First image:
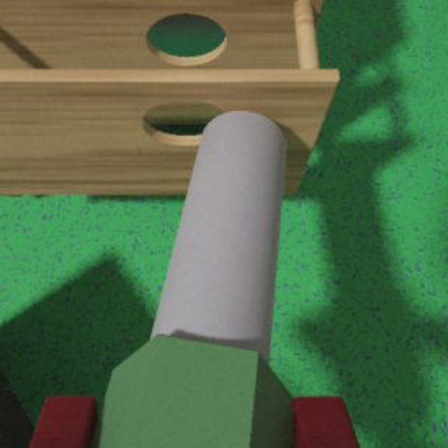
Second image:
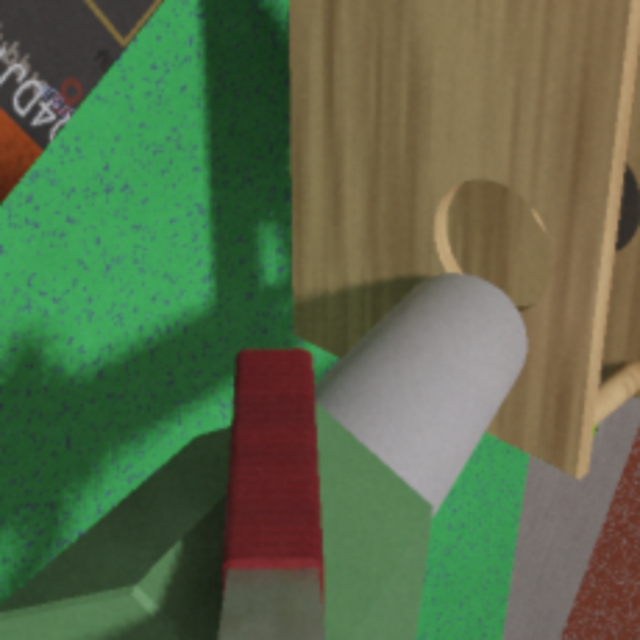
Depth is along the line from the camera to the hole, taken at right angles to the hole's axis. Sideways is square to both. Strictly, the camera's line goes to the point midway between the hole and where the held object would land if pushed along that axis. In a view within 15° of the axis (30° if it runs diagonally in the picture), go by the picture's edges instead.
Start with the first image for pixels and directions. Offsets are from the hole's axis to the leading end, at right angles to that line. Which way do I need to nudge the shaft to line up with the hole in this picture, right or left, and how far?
Left, 15.4 mm
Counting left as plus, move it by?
15.4 mm
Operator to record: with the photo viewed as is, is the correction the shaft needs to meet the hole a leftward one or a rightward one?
Leftward
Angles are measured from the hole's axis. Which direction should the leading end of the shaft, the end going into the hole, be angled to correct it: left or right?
left
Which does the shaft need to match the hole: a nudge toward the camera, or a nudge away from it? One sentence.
It needs a nudge toward the camera.
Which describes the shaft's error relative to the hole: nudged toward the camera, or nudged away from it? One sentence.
It's nudged away from the camera.
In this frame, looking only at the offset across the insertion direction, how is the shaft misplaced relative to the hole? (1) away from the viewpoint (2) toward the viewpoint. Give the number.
1
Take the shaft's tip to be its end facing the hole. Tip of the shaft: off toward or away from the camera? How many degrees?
Away, 21°
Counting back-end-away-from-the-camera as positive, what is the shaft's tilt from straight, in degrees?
-21 degrees
